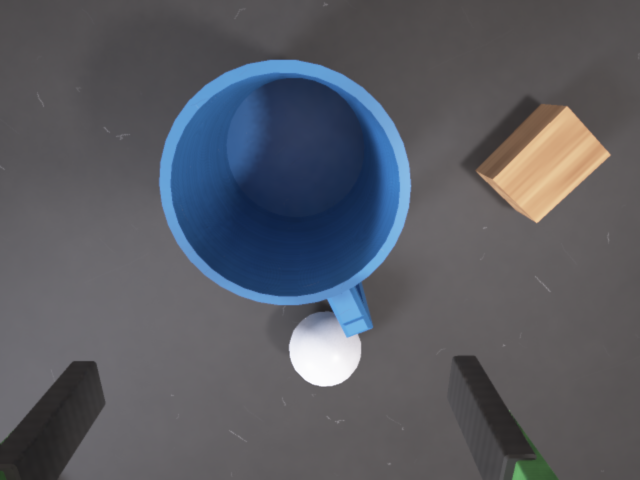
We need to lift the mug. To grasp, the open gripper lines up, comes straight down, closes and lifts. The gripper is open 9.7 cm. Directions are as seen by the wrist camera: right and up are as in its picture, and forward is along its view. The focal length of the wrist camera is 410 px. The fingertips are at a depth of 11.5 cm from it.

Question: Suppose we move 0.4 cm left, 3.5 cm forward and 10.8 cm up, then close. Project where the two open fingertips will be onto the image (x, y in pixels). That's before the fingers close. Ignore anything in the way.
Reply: (142, 51) and (408, 51)

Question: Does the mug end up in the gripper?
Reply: No
